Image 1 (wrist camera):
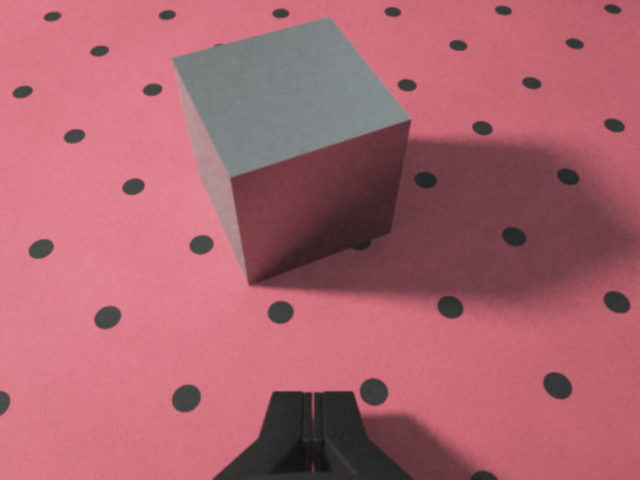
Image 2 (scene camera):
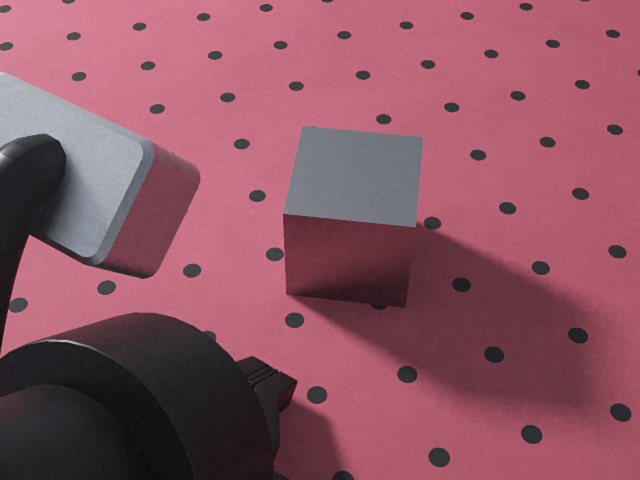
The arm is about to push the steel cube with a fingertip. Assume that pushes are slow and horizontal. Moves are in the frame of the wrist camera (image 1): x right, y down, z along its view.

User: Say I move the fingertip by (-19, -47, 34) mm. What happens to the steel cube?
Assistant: It slides, and turns clockwise by about 20° (seen from above).

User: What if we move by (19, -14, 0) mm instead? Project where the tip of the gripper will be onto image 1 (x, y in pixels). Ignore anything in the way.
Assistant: (384, 359)

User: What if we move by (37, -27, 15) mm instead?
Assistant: (437, 302)
